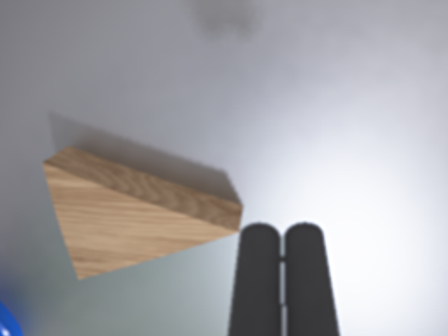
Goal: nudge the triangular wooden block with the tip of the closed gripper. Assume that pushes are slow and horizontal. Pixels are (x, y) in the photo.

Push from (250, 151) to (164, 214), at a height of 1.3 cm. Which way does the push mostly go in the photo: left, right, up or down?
left

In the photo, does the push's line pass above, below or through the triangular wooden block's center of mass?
Below it

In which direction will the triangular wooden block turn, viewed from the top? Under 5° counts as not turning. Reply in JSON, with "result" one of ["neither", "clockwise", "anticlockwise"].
{"result": "clockwise"}
